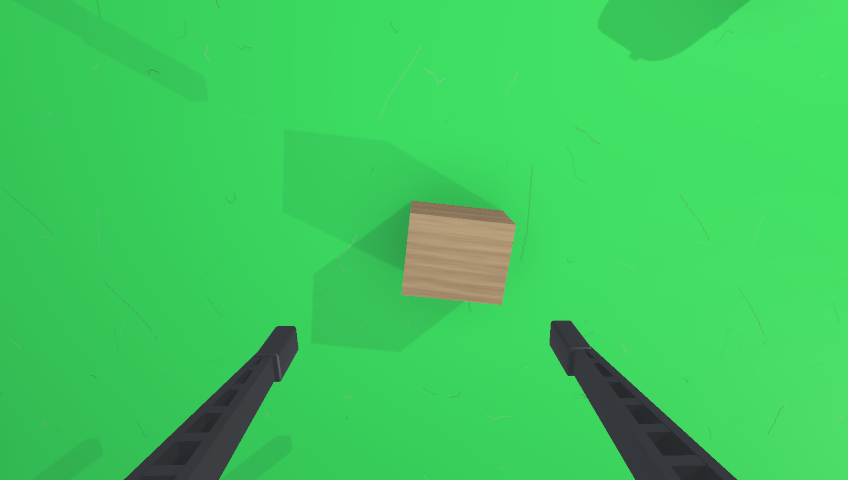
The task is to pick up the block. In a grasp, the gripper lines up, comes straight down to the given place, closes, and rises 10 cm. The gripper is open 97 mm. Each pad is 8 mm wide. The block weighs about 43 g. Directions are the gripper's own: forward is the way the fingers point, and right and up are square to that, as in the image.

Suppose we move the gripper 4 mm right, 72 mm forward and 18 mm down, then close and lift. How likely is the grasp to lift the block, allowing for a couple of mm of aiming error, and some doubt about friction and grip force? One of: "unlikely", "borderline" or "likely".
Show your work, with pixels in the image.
Open fingertips: (346, 303) and (517, 300)
Their height above the table: 10 mm
Way in: clear.
Between the pads: nothing. They close 4 mm to the side of it.
Answer: unlikely
